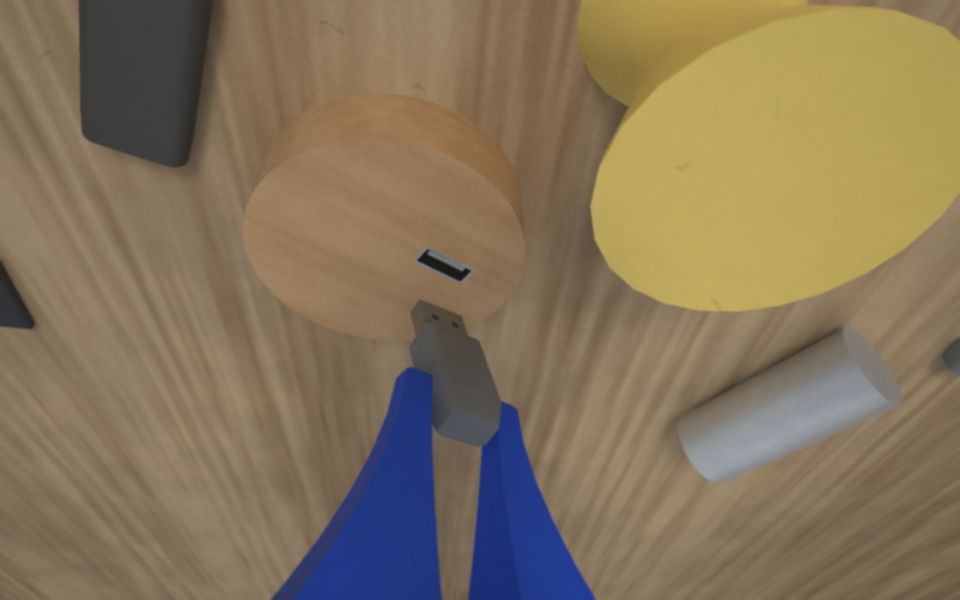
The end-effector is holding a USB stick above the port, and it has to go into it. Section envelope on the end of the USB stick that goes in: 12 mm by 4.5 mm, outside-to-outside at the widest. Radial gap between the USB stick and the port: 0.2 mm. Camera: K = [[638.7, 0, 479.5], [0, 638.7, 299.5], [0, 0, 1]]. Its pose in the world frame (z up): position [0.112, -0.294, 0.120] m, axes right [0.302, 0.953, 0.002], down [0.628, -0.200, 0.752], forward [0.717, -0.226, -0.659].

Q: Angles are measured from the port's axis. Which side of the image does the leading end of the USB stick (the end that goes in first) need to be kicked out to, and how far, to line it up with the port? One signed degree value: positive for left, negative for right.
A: -11.3°
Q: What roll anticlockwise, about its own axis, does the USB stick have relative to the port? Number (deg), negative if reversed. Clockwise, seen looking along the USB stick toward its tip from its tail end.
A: 1.3
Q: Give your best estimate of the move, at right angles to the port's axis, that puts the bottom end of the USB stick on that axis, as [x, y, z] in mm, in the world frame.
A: [-9.1, 5.2, 0.0]
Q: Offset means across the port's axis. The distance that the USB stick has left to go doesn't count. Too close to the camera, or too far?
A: Too far.
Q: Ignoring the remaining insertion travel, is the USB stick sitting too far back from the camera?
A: Yes.
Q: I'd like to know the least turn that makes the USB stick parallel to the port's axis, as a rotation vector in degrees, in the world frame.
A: [16, 9, 0]
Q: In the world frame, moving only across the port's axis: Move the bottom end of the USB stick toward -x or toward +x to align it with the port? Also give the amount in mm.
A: -x, 9.1 mm
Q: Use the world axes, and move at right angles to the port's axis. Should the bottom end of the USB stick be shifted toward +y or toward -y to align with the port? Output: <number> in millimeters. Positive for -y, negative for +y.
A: -5.2
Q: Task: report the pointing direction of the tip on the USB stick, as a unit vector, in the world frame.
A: [0.16, -0.28, -0.95]
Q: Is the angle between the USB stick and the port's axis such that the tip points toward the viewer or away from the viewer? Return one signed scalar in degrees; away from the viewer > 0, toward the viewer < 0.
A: 14.9
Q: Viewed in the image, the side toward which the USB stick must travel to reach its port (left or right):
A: Right
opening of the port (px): [444, 265]
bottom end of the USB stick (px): [436, 314]
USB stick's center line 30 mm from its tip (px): [460, 400]
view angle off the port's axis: 45.8°
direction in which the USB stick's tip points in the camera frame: [-0.22, -0.56, 0.80]
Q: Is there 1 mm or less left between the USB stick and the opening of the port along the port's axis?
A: no
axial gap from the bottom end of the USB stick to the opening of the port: 6.0 mm
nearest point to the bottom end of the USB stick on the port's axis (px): [443, 284]
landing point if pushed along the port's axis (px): [437, 295]
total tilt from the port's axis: 18.6°
